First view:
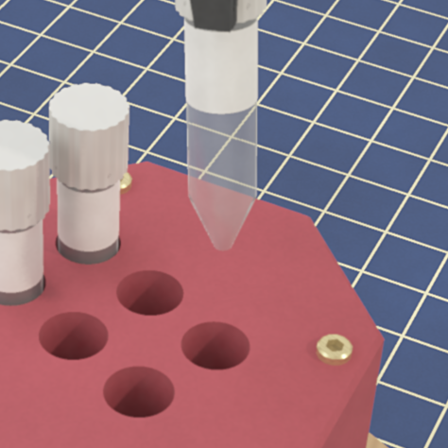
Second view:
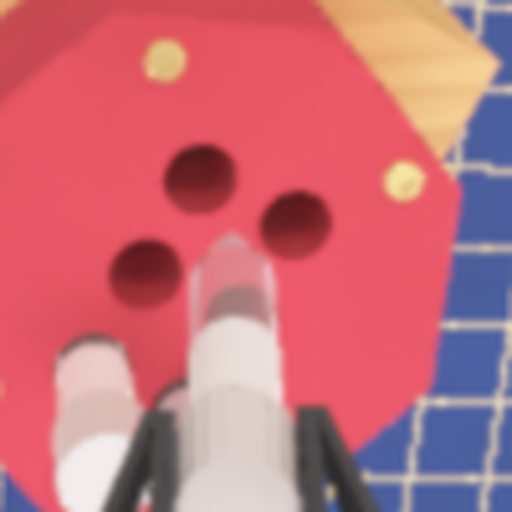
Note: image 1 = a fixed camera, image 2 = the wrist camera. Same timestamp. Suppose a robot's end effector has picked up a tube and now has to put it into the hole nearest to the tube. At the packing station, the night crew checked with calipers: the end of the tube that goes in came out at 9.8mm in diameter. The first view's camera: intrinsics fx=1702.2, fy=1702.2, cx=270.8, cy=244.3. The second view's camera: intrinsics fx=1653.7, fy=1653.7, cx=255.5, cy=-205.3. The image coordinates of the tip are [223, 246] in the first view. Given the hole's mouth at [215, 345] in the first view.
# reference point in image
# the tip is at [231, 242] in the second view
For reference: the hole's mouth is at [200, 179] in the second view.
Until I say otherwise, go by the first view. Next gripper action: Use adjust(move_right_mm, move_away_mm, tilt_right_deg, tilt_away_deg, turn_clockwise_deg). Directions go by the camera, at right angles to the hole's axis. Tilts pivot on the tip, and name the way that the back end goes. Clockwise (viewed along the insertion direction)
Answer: adjust(0.0, 1.1, 4, -9, 0)
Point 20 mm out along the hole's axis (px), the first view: [223, 247]
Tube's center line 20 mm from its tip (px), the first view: [221, 123]
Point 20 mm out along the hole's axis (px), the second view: [222, 240]
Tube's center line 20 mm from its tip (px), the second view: [233, 334]
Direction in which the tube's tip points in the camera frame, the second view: [-0.03, -0.27, 0.96]
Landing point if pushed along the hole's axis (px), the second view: [208, 177]
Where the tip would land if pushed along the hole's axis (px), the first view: [215, 350]
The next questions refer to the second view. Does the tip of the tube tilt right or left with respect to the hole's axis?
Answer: Right
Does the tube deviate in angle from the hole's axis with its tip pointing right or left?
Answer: Right
